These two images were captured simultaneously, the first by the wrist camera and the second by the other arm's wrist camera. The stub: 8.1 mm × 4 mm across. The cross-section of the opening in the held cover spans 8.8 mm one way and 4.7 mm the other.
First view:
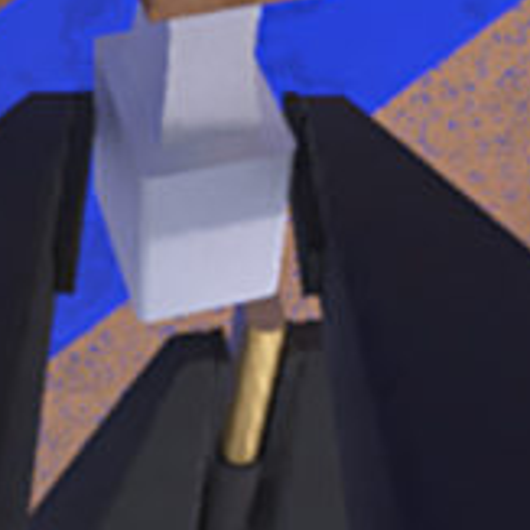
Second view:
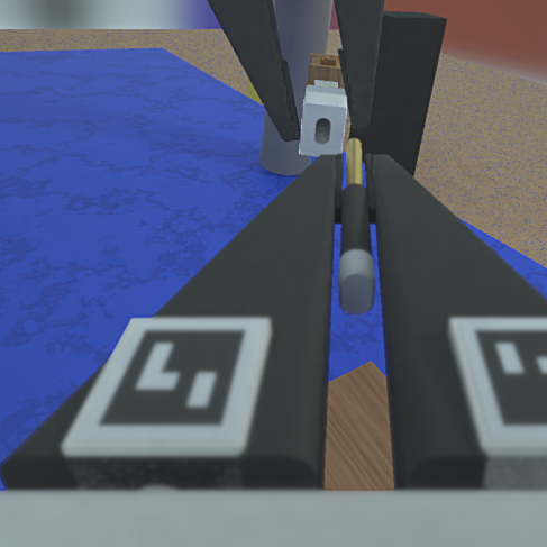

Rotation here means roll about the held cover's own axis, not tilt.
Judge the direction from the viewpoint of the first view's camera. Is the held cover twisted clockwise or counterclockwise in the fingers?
Counterclockwise
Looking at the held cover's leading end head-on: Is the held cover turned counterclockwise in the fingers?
No
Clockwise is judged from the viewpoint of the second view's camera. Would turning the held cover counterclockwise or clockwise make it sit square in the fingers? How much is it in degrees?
17° counterclockwise
